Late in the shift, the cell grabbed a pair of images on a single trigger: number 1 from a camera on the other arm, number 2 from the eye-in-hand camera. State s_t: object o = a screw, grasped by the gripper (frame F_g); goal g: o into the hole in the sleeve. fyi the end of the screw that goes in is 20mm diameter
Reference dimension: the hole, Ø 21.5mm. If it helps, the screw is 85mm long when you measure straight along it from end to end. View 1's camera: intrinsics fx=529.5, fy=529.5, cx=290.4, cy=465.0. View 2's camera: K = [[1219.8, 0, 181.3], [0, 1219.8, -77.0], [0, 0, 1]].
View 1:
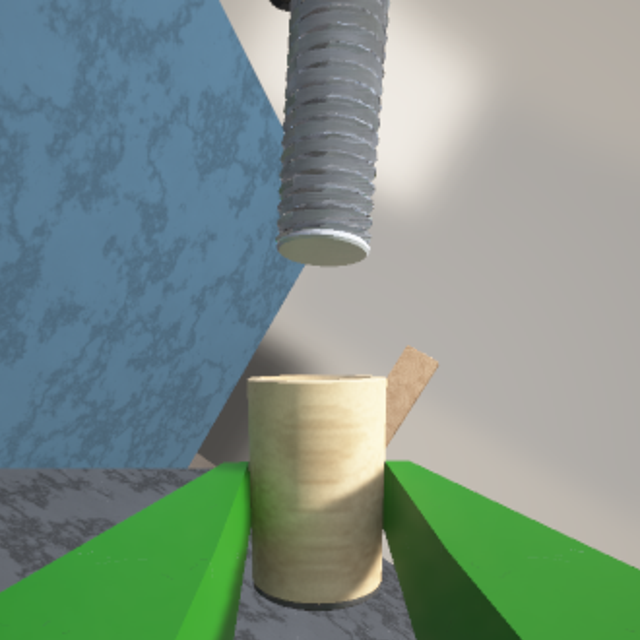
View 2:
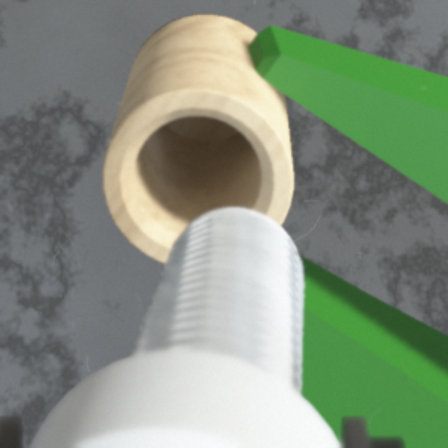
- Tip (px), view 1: x=322, y=253
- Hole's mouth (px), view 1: x=316, y=377
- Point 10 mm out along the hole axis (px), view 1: x=316, y=332
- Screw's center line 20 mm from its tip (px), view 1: x=329, y=152
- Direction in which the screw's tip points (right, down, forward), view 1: [-0.07, 0.99, 0.08]
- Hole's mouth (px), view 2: x=197, y=181
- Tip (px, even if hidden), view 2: x=235, y=271
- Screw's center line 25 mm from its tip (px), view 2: x=222, y=338
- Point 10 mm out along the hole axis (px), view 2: x=194, y=206
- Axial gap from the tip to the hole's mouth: 2.6 cm
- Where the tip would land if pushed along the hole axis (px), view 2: x=236, y=201
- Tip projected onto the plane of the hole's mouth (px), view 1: x=322, y=378

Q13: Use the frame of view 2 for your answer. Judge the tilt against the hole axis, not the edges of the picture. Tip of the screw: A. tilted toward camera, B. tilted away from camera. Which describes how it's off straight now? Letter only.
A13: B

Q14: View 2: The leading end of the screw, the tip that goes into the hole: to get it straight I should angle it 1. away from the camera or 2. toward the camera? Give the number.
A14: 2

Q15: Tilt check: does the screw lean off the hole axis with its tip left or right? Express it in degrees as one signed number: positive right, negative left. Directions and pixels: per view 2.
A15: 4

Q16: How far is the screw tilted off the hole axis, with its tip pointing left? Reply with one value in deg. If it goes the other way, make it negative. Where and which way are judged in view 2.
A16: -4

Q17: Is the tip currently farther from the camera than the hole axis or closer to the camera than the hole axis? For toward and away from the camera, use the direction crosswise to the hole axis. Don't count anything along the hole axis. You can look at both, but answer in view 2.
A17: Farther

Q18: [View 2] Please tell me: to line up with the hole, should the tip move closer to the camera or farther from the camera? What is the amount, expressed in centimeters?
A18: 0.3 cm closer

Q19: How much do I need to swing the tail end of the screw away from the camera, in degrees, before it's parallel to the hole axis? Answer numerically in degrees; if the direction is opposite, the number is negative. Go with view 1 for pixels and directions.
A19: -7

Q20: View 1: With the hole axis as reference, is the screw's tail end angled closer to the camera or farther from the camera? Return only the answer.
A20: Farther
